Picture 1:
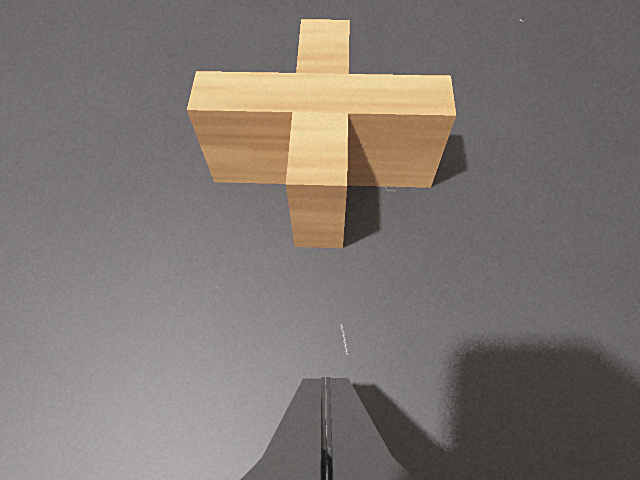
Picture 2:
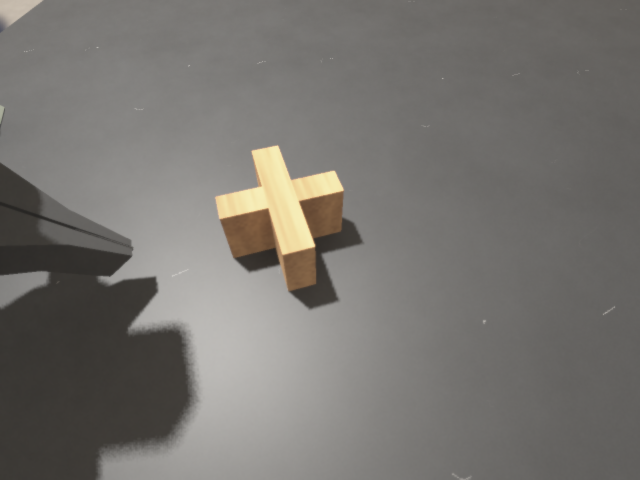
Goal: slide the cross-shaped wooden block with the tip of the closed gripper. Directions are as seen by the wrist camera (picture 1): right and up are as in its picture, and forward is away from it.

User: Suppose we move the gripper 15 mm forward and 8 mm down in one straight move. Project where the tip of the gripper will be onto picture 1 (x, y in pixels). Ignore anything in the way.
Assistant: (326, 424)

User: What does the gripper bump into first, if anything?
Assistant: The table

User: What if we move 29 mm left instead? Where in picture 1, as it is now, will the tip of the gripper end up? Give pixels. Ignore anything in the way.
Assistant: (191, 415)
